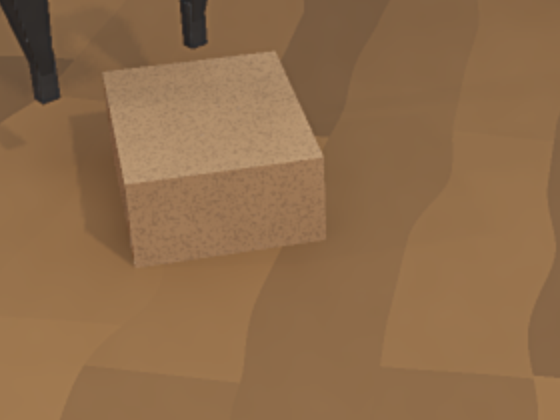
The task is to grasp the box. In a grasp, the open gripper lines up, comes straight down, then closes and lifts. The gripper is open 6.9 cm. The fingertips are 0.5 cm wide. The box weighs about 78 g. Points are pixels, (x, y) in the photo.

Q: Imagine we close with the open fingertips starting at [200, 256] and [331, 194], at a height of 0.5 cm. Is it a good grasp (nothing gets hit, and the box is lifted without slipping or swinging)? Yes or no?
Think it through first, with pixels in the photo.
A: Way in: clear.
The fingers overlap it by 3.4 cm from their tips.
They meet a corner or a slope.
That's too steep for friction to hold.
Answer: No
